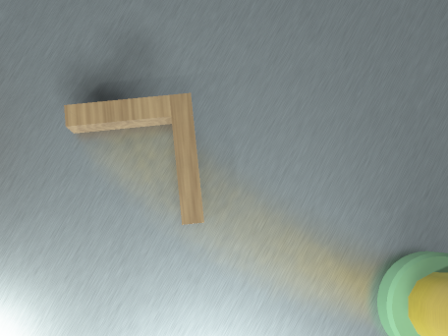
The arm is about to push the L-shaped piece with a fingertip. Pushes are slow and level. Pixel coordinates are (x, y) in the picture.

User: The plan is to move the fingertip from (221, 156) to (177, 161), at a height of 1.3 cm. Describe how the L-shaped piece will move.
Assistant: It slides, and turns clockwise by about 15° (seen from above).
